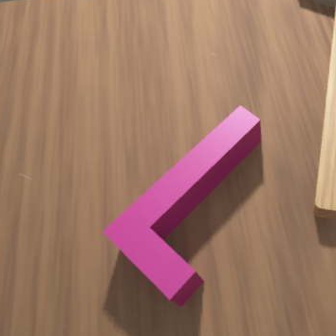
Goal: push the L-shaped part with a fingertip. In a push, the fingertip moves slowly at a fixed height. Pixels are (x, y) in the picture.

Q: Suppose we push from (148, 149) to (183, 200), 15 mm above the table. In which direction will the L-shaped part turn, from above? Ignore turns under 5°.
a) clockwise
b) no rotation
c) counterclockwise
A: b

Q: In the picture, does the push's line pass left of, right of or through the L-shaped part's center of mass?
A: Through it

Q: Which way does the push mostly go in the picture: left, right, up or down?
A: down
